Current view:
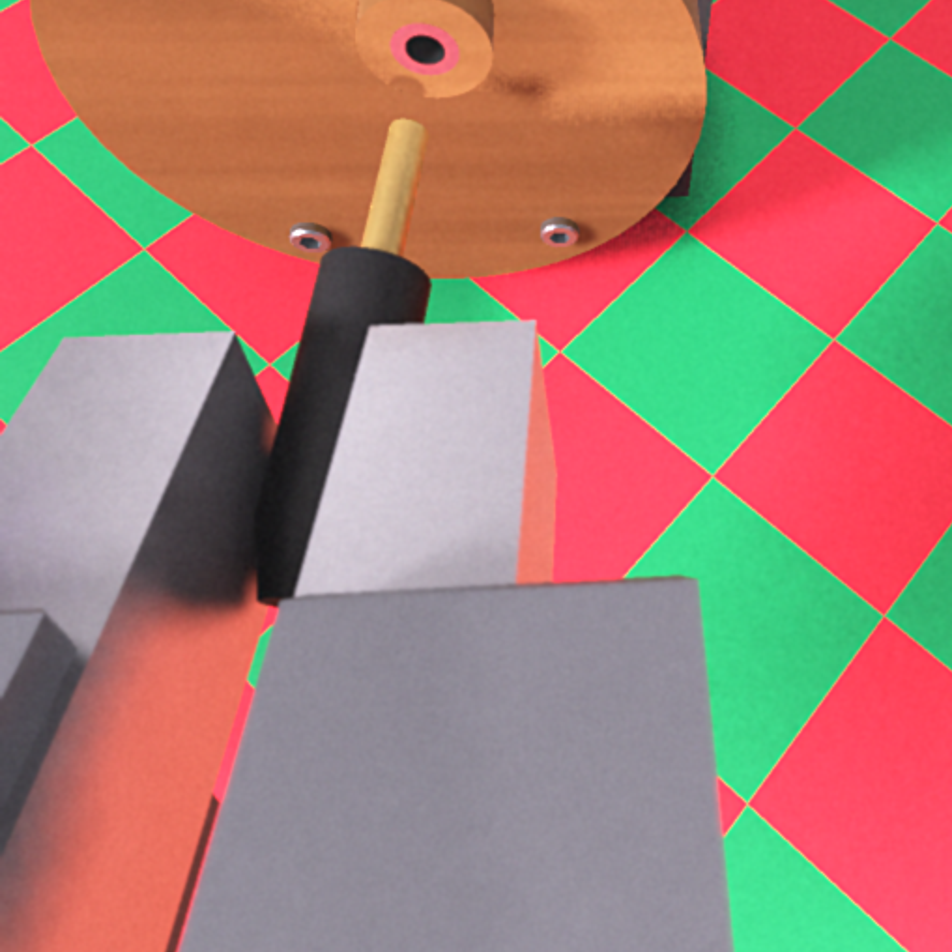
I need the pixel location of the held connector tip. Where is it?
(410, 127)
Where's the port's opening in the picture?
(425, 50)
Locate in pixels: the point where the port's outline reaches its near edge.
(426, 34)
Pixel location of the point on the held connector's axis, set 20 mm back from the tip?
(372, 293)
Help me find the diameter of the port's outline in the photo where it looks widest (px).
42
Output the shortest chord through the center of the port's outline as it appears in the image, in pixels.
29
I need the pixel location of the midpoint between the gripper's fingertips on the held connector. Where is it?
(334, 412)
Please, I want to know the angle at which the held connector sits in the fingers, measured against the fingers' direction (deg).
23
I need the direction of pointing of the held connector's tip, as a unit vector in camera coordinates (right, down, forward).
[0.06, -0.91, 0.40]
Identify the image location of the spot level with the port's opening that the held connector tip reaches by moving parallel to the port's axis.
(416, 53)
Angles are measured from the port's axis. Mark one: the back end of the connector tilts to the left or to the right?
left
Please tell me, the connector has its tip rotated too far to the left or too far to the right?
Too far to the right.
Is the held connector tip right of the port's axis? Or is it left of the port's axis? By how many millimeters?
1 mm left
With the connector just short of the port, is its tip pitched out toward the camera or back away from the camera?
Out toward the camera
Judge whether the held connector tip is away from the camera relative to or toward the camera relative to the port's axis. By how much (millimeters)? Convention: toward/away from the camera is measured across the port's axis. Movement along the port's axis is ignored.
1 mm away
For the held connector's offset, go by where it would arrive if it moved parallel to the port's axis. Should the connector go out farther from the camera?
No
